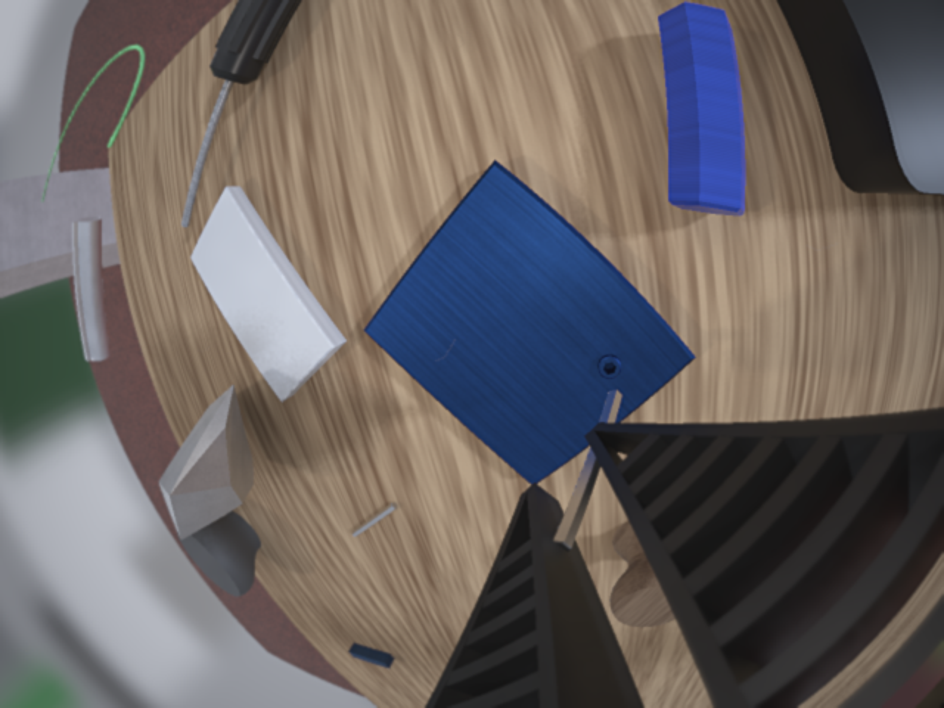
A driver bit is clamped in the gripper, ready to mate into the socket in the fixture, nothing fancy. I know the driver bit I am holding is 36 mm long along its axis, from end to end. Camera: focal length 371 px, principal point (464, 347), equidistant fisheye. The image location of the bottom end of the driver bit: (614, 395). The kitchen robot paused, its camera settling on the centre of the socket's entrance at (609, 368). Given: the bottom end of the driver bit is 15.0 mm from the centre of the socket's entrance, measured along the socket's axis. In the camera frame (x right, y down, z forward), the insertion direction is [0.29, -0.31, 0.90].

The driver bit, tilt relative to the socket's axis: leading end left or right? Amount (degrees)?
16 degrees right
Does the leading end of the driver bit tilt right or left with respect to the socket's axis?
right
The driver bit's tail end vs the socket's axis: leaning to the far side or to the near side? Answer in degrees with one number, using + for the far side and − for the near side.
+10
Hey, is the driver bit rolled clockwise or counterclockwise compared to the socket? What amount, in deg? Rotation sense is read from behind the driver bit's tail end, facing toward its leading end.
Unclear from this view: somewhere between 11 degrees clockwise and 18 degrees counterclockwise. A closer look or another angle would help.
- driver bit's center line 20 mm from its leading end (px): (591, 467)
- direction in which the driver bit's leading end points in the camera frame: [0.48, -0.50, 0.72]
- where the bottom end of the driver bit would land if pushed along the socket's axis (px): (610, 368)
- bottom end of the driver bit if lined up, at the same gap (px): (614, 395)
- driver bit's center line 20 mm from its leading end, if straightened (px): (622, 449)
